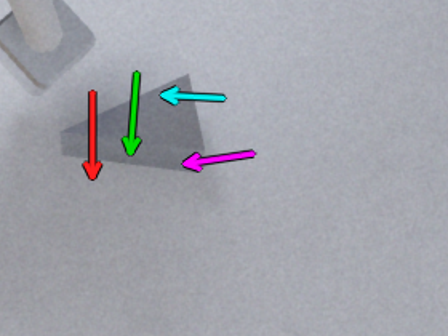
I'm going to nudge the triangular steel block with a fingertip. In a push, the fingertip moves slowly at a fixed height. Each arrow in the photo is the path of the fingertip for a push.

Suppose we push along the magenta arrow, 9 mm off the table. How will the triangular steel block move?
It slides, and turns clockwise by about 30° (seen from above).
